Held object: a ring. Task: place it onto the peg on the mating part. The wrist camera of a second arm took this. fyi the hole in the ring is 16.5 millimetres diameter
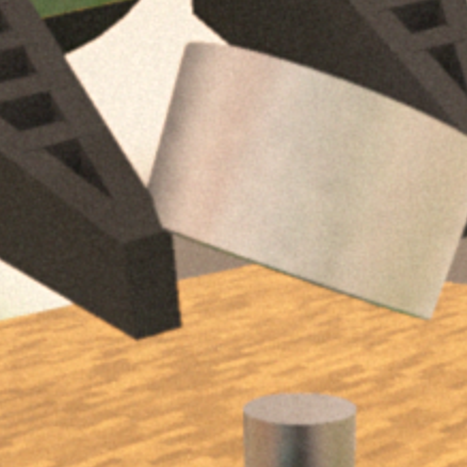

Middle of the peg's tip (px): (299, 407)
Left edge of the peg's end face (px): (242, 407)
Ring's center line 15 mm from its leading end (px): (334, 119)
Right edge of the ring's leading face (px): (428, 320)
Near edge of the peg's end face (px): (300, 424)
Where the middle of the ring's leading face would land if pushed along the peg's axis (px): (286, 399)
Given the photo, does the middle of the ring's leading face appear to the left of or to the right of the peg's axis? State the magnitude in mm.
Left, 1.4 mm
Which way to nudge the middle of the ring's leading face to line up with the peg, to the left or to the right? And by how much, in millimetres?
Right, 1.4 mm
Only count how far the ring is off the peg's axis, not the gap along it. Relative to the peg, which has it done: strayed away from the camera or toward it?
away
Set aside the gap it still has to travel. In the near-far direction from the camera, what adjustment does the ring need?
Move it nearer the camera.
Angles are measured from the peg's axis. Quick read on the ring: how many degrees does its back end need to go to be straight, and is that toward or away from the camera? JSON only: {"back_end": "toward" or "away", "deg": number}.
{"back_end": "toward", "deg": 7}
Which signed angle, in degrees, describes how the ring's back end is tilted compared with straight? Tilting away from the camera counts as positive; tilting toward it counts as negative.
+7°
